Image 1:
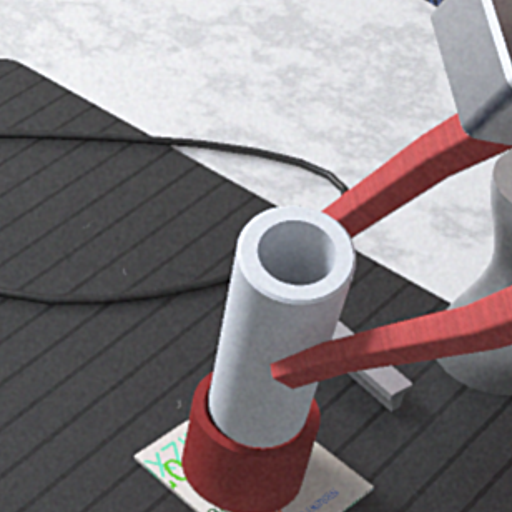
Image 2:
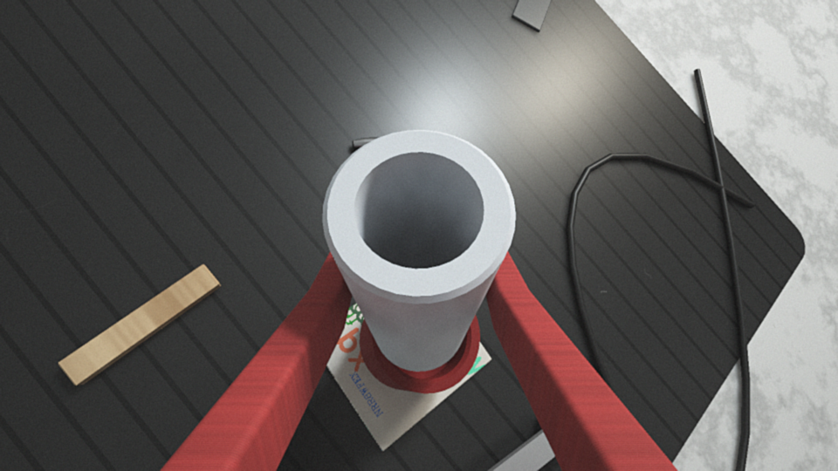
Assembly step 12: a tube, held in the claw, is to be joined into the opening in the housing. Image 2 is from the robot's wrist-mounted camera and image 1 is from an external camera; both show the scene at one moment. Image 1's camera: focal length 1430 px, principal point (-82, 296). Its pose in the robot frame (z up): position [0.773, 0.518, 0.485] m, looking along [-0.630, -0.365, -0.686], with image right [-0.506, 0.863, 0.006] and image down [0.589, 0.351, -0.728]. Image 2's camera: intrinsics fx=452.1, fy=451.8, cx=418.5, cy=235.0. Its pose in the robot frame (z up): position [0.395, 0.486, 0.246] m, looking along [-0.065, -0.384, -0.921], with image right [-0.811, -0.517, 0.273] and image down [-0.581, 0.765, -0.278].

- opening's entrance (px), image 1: (256, 409)
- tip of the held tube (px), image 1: (258, 403)
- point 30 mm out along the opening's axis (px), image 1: (268, 359)
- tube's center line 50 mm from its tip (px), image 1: (273, 344)
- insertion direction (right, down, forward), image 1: [-0.01, 0.73, 0.69]
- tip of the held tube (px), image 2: (418, 324)
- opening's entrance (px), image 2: (427, 334)
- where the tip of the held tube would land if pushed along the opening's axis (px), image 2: (411, 327)
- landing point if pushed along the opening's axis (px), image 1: (253, 423)
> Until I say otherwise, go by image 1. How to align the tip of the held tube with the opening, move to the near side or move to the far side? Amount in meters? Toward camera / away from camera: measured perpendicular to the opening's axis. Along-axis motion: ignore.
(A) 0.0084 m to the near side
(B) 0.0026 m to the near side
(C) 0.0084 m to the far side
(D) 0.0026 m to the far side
C
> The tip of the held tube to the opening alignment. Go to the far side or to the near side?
far side
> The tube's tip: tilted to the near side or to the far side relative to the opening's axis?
far side
